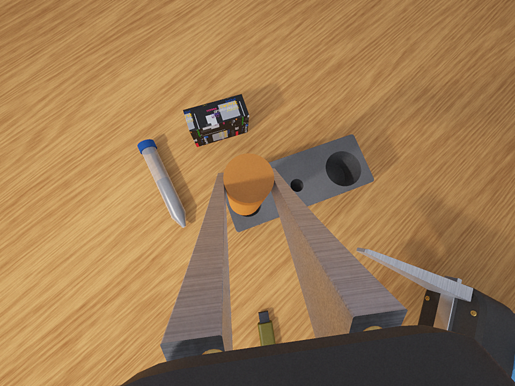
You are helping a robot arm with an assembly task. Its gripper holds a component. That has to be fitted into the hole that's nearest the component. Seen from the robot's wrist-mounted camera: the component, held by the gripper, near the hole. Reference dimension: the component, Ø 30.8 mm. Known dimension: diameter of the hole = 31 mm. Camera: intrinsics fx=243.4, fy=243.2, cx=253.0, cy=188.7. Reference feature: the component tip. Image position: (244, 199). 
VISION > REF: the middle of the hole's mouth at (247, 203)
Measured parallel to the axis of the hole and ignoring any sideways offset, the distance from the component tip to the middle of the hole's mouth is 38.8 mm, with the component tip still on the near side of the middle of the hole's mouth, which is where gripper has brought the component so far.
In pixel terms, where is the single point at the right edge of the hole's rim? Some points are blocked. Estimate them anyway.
(261, 203)
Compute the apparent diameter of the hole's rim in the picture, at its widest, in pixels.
27
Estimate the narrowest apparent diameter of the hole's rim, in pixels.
27
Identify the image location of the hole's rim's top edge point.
(247, 189)
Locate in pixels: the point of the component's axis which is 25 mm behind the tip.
(245, 195)
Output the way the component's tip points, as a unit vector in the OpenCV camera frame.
[-0.06, 0.18, 0.98]
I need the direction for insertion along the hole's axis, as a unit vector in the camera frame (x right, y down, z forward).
[-0.06, 0.18, 0.98]
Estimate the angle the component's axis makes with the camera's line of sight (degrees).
8
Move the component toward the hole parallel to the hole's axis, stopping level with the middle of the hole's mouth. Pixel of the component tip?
(243, 204)
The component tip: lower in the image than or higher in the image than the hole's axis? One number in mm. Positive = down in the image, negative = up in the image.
1
